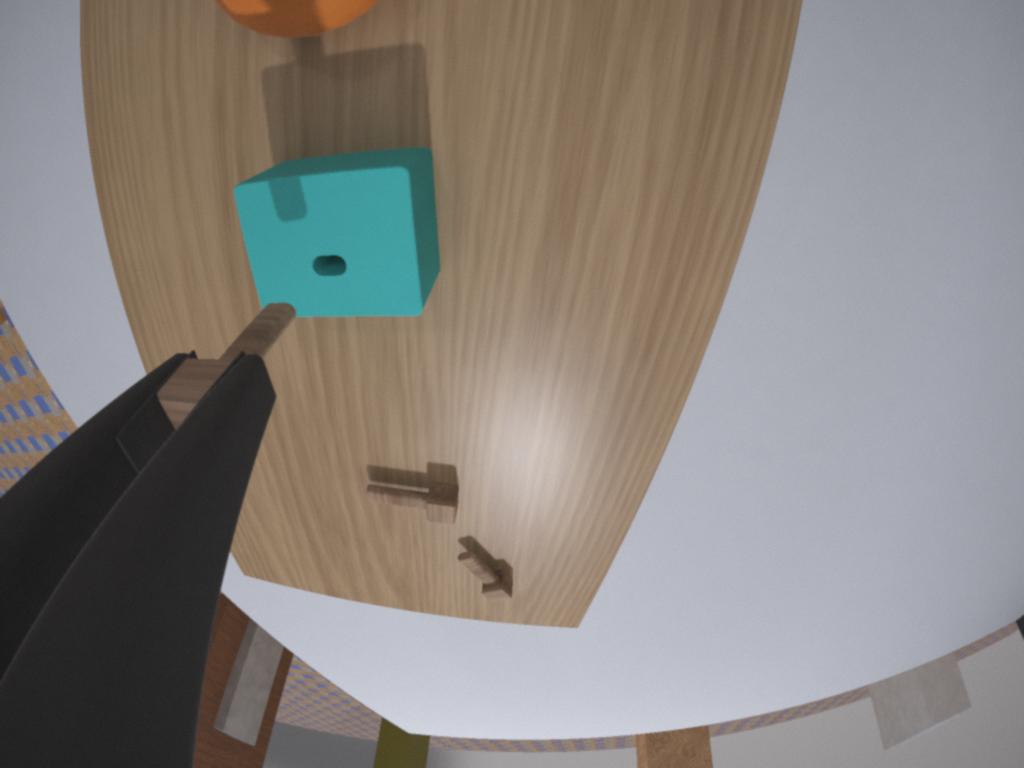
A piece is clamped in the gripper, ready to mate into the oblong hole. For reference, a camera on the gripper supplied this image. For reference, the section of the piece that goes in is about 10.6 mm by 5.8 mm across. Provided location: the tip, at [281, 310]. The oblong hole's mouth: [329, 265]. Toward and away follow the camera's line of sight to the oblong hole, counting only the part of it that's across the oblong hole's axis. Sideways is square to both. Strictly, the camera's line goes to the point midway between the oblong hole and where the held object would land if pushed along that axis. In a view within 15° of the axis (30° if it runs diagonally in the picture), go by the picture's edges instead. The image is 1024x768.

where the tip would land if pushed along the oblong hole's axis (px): [308, 279]
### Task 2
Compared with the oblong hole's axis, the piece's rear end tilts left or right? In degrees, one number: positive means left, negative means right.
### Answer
0.2
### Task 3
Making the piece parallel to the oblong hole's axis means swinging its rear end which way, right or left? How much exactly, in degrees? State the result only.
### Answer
right, 0.2°
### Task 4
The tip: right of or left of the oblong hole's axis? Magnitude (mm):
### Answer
left, 1.8 mm
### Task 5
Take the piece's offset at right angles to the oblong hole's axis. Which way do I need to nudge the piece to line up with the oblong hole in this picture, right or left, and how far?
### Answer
Right, 1.8 mm
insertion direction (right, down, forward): [0.05, -0.60, 0.80]
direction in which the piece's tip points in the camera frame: [0.10, -0.63, 0.77]
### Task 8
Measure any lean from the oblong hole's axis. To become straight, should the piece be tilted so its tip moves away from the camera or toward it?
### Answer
It should be tilted so its tip moves away from the camera.
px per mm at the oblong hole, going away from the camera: 2.7
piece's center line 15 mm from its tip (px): [255, 340]
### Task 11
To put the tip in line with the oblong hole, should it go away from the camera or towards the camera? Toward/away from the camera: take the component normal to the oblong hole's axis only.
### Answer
towards
